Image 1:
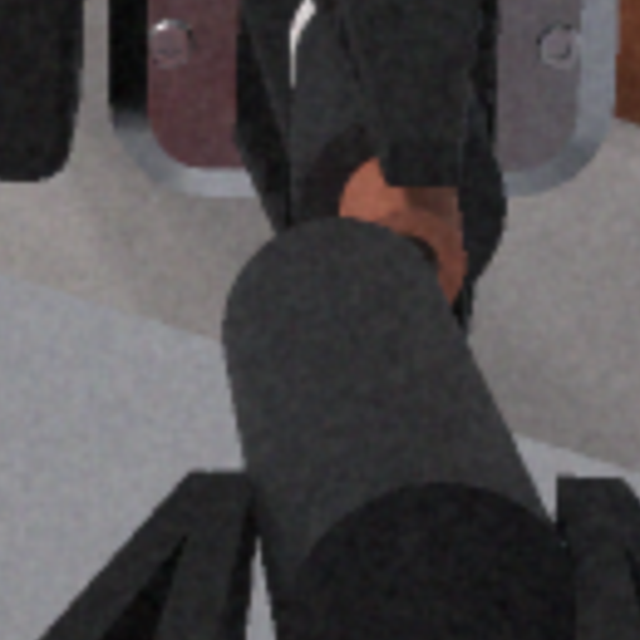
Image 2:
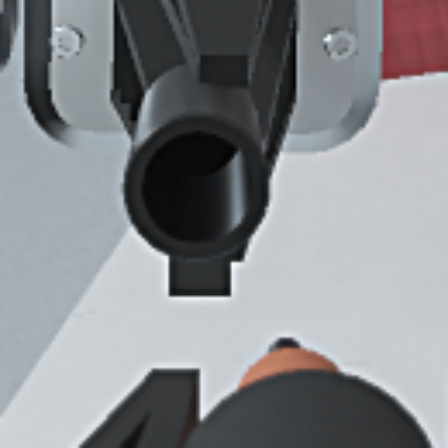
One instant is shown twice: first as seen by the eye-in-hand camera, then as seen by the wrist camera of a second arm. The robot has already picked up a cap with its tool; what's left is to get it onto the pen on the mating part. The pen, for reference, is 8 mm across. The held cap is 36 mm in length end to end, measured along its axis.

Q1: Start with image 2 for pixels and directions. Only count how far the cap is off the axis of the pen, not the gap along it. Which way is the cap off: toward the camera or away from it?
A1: Toward the camera, 5.7 mm.
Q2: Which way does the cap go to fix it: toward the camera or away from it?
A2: Away from the camera, 5.7 mm.
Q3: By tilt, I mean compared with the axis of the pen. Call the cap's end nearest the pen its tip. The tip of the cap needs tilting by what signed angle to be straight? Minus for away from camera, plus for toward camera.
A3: -5°
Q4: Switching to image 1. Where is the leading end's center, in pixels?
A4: x=334, y=326
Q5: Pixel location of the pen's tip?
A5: x=414, y=308
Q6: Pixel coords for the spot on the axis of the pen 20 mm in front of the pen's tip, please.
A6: x=431, y=425
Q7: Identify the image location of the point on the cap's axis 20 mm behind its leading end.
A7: x=381, y=472
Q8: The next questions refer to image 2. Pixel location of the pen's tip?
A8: x=285, y=355
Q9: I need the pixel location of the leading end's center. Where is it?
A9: x=197, y=187
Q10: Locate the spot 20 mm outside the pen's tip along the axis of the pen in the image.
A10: x=272, y=262
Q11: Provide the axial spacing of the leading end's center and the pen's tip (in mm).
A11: 22.1 mm
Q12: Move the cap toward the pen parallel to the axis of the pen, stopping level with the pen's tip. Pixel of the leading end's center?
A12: x=198, y=276
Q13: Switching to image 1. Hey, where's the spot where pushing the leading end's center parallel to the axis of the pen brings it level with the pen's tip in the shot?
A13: x=328, y=210
